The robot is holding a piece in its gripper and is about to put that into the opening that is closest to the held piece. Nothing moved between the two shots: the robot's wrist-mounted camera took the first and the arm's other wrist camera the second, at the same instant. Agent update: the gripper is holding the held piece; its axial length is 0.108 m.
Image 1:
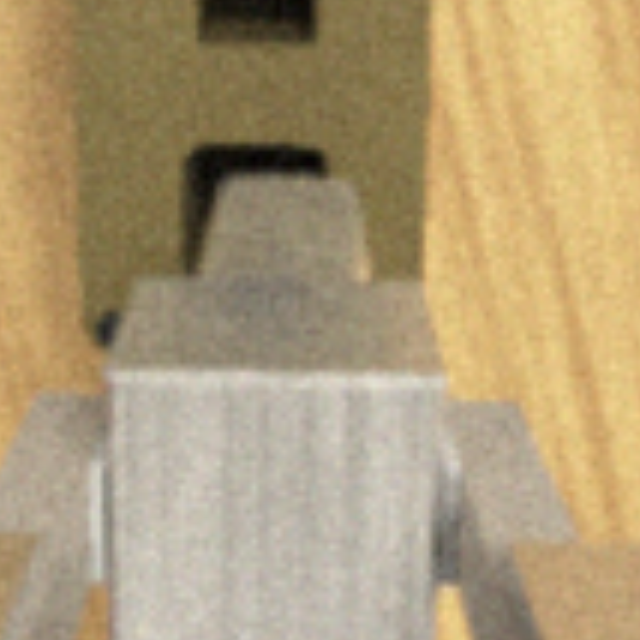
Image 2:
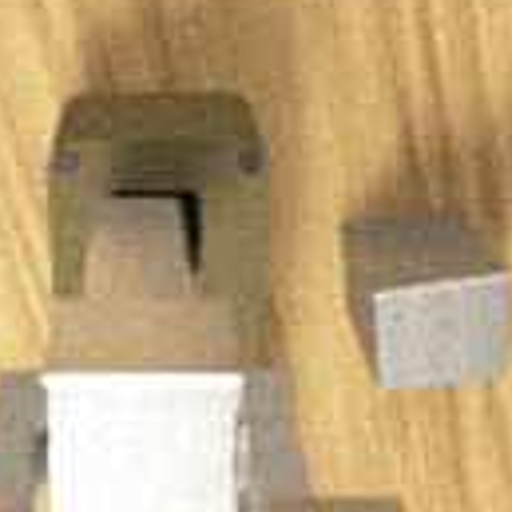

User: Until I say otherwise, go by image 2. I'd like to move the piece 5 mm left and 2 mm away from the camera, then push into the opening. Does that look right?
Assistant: Not yet. That move goes the wrong way. Shift the piece 5 mm right and 2 mm away from the camera. Then push it straight in.
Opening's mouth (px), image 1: [256, 216]
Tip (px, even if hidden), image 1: [286, 244]
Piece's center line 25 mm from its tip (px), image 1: [284, 288]
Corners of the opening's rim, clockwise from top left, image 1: [182, 144], [330, 145], [328, 288], [183, 287]
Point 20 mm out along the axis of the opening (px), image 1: [254, 243]
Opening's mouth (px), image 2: [155, 234]
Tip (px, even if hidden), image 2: [136, 239]
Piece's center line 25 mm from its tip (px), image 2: [137, 276]
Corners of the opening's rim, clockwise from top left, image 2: [108, 190], [202, 189], [200, 276], [110, 277]
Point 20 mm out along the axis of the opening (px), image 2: [156, 263]
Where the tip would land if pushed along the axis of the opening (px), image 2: [136, 225]
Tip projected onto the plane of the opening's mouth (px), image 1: [286, 231]
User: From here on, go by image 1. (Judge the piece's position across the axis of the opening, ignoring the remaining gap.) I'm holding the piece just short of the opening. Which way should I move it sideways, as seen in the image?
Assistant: Left.
